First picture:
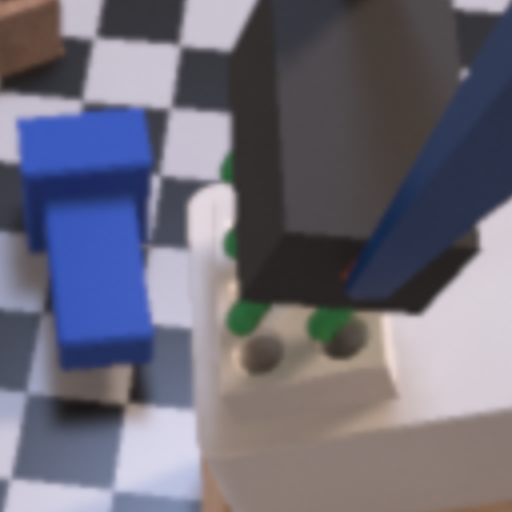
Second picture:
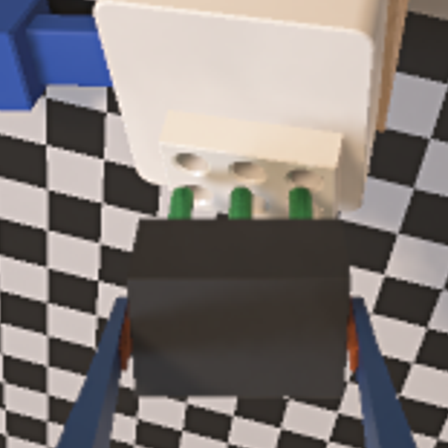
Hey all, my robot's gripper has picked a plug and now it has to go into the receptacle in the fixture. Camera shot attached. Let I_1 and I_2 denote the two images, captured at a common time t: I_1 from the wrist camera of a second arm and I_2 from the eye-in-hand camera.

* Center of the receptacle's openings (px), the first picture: (294, 279)
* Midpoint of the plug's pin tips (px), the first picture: (277, 249)
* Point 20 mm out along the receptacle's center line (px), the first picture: (263, 196)
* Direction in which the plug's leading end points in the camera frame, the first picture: [-0.19, 0.38, 0.90]
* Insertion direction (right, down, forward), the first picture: [0.31, 0.55, 0.78]
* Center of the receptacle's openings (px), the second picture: (249, 188)
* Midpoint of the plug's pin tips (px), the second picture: (241, 221)
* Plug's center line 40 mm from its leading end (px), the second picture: (239, 339)
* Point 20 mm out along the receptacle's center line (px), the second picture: (228, 271)
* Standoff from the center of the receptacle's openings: 7.7 mm
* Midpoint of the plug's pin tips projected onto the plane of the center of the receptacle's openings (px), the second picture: (249, 190)
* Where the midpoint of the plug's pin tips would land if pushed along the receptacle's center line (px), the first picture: (288, 280)

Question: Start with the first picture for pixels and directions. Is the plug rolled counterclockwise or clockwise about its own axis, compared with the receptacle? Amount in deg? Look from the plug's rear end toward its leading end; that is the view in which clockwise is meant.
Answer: 0°

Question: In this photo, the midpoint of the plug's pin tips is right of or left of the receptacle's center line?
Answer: Left

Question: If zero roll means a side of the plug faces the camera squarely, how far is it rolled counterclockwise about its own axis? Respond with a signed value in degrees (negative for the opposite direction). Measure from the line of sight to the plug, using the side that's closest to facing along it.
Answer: 33

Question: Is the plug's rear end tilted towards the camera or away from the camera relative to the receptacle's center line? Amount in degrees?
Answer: Towards, 20°

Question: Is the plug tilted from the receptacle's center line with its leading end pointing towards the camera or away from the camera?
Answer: Away

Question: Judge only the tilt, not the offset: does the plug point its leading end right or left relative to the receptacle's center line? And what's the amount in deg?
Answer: Left, 25°

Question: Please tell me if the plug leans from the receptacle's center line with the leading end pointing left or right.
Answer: Left
